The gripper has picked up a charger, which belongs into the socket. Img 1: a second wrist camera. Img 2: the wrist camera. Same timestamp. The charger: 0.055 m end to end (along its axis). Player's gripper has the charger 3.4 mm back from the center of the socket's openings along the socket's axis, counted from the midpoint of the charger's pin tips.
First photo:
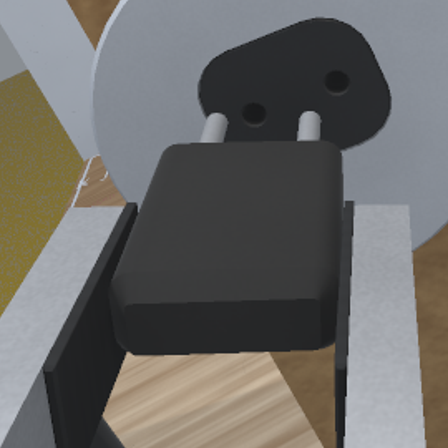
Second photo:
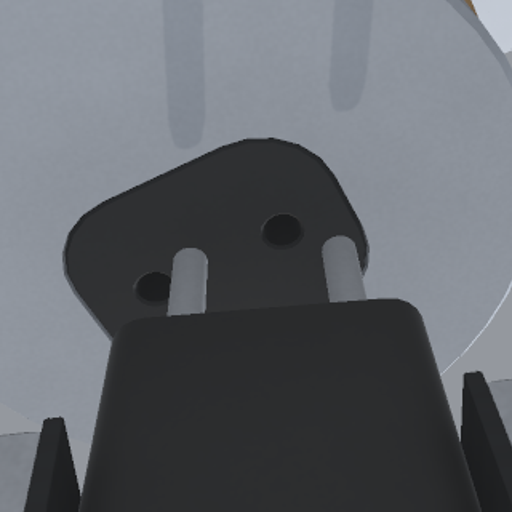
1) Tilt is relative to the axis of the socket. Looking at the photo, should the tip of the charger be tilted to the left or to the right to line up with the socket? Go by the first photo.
To the right.
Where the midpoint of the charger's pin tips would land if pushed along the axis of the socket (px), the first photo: [266, 112]

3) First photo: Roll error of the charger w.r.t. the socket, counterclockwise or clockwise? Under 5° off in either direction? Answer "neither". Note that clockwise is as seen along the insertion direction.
Clockwise

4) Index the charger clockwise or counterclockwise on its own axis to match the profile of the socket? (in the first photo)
Counterclockwise

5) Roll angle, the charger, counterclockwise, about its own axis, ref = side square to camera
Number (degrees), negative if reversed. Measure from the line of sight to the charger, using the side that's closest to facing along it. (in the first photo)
12.3
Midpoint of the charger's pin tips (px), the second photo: [264, 253]
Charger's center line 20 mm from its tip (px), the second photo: [270, 366]

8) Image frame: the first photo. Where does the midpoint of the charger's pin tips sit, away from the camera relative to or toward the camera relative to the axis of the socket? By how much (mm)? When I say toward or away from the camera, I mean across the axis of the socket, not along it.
Away, 4.5 mm

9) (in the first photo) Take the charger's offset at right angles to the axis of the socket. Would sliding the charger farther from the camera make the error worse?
Yes
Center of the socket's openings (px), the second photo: [218, 260]
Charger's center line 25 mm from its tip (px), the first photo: [249, 195]
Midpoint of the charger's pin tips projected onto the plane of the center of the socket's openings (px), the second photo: [263, 237]
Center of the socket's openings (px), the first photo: [294, 99]

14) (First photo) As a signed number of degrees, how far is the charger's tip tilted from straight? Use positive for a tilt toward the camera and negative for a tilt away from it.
+2.0°
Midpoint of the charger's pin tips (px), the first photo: [264, 120]
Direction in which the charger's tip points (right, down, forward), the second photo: [-0.05, -0.36, 0.93]
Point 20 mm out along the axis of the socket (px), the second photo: [221, 376]

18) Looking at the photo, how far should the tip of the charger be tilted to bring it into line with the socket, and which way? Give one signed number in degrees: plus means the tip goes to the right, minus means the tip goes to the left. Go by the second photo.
-1.9°

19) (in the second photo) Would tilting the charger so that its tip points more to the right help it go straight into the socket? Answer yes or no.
no
